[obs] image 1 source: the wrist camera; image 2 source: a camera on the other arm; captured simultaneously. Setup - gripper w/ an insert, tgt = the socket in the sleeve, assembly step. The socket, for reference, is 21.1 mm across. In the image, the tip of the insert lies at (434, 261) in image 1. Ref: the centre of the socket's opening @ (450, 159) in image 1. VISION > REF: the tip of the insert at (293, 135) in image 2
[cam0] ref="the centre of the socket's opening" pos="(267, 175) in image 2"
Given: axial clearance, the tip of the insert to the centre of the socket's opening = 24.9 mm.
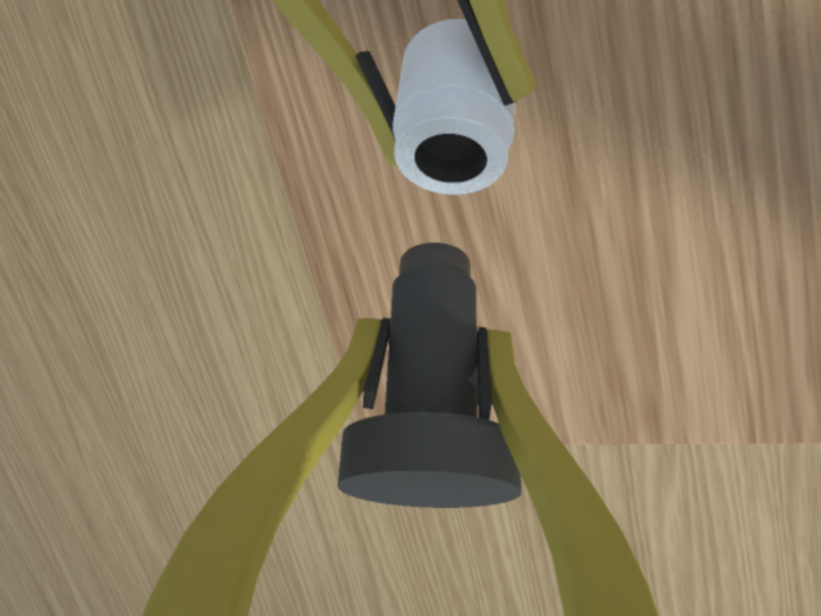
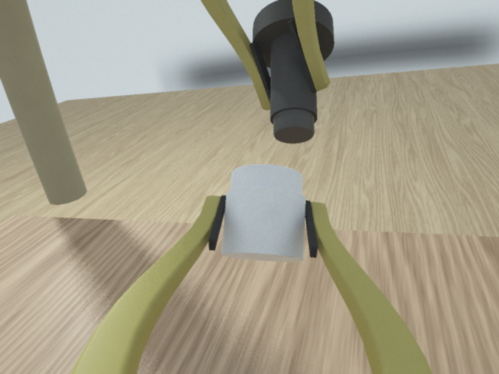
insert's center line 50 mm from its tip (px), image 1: (430, 429)
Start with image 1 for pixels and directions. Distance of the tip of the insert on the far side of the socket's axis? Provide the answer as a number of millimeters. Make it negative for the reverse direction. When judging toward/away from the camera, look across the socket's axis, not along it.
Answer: 15.7
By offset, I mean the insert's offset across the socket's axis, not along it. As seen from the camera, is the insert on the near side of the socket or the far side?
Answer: far
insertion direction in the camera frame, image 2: [-0.07, 0.96, -0.27]
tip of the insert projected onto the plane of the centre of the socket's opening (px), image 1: (441, 193)
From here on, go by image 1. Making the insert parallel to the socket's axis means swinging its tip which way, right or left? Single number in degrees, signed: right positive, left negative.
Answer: 4
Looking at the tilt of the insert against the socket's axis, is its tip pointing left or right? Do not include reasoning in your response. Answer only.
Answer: left
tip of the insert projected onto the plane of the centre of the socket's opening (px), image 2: (291, 183)
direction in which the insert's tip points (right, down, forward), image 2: [-0.03, 0.95, -0.31]
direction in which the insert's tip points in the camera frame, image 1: [0.04, -0.88, 0.47]
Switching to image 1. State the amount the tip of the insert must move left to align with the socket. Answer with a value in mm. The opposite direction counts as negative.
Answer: -1.7
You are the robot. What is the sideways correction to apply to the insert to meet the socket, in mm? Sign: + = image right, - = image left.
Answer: +1.7 mm
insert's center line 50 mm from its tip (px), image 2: (292, 51)
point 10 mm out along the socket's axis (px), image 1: (447, 187)
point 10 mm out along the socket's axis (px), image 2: (268, 155)
